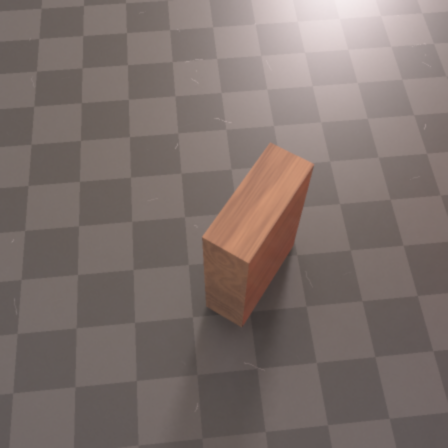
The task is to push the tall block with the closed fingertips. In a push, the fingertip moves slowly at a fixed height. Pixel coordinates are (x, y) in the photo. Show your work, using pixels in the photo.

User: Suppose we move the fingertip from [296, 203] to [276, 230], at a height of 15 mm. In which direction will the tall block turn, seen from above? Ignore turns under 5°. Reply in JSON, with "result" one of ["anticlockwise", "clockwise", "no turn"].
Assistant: Center of mass: [255, 242]
The line of the push goes through the center of mass.
That leaves almost no lever to turn it.
Answer: {"result": "no turn"}
